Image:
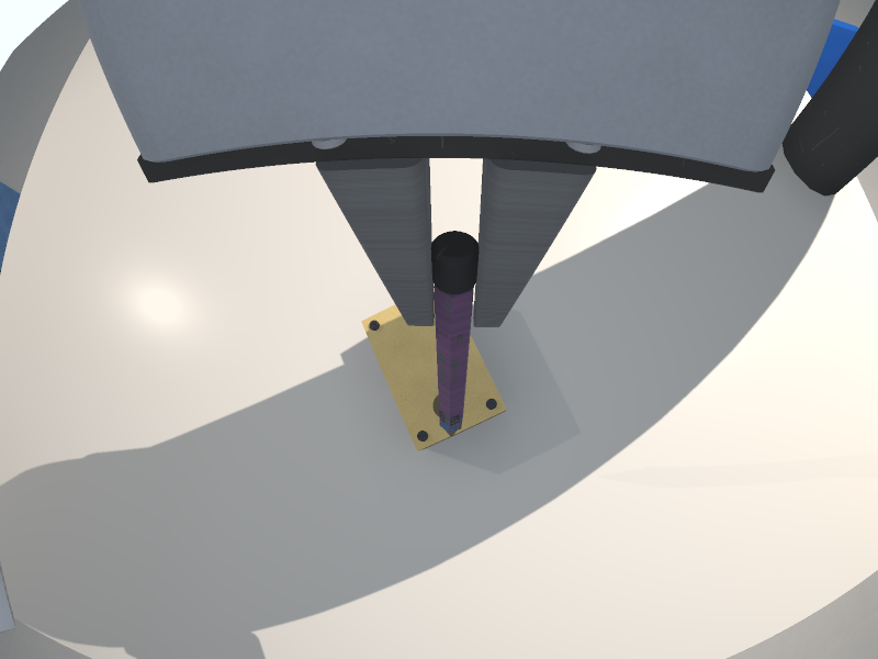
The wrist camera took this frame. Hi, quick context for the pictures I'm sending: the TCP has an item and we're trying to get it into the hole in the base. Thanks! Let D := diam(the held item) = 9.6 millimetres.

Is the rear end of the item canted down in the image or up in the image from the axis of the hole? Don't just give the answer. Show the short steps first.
Leading end at (451, 435)
50 mm back along its center line: (452, 382)
If it were straight, that would be at (435, 438)
The difference has a component of 56.4 px up in the image
At about 3.23 px/mm, that's 56.4 / 3.23 = 17.5 mm
Its rear end leans asin(17.5 / 50) = 20° that way, so its leading end points down in the image
Answer: Up

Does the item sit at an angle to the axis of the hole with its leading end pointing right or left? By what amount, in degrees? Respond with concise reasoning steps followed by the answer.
Leading end at (451, 435)
50 mm back along its center line: (452, 382)
If it were straight, that would be at (435, 438)
The difference has a component of 15.7 px right
At about 3.23 px/mm, that's 15.7 / 3.23 = 4.9 mm
Its rear end leans asin(4.9 / 50) = 6° that way, so its leading end points left
Answer: 6° left

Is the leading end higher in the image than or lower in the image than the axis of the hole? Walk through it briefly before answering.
Leading end at (451, 435), hole at (446, 405)
Gap along the axis ≈ 21.4 mm
Pushed straight in, it lands at (455, 434)
Its miss has a component of 29.3 px down in the image
Scale that way ≈ 2.1 px/mm
Offset = 29.3 / 2.1 = 14.0 mm
Answer: Lower
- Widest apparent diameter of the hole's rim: 27 px
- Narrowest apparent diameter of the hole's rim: 27 px
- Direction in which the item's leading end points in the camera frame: [0.02, 0.56, 0.83]
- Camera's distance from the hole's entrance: 20.1 cm
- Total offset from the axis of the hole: 14.5 mm
